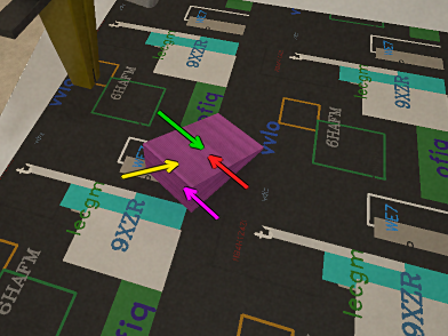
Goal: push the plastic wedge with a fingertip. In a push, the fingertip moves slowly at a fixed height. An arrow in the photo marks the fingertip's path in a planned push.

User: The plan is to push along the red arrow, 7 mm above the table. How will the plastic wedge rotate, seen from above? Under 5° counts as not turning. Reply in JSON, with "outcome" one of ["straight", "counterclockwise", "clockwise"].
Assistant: {"outcome": "counterclockwise"}
